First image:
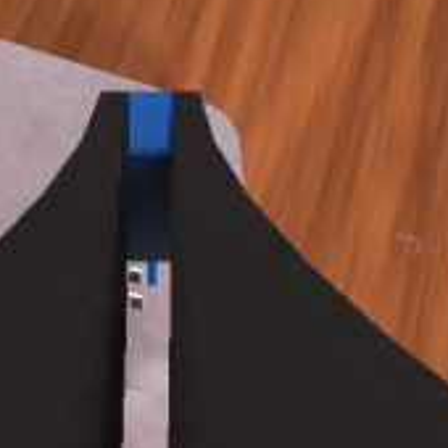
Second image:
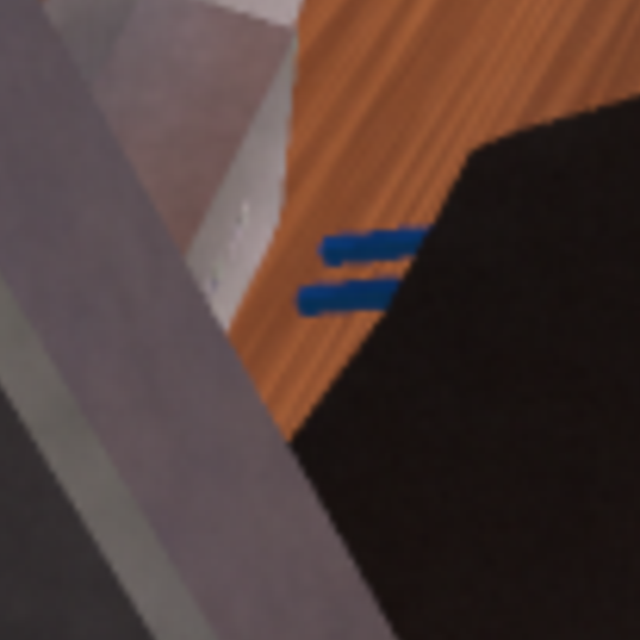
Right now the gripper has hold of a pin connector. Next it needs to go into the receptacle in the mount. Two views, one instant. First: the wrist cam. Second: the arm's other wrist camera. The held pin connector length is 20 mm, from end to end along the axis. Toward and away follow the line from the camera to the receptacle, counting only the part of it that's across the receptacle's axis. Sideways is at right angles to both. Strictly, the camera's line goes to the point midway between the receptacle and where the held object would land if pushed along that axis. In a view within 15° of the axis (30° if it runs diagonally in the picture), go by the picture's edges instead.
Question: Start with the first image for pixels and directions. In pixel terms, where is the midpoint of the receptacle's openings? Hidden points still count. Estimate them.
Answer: [136, 288]
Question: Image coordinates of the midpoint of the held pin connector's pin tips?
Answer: [153, 269]
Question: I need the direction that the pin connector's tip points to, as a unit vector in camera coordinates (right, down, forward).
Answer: [0.00, 0.64, 0.77]
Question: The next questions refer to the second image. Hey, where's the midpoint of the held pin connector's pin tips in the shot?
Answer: [313, 276]
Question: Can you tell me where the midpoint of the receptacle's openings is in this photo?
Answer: [226, 254]
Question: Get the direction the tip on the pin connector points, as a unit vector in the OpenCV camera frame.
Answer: [-0.91, 0.11, 0.40]
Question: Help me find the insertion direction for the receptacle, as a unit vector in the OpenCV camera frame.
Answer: [-0.96, -0.29, 0.08]
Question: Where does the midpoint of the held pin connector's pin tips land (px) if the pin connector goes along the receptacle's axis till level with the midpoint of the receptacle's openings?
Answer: [228, 249]
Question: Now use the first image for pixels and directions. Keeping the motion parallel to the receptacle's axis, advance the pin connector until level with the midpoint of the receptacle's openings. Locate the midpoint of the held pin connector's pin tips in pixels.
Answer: [135, 287]
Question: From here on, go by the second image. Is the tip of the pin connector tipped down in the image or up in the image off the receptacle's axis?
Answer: Down
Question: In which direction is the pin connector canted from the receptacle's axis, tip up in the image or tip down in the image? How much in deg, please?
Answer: Down, 19.6°
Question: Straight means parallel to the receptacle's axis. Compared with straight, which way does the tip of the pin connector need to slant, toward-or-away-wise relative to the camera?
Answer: Toward the camera
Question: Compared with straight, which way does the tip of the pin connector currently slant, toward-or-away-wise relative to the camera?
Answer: Away from the camera
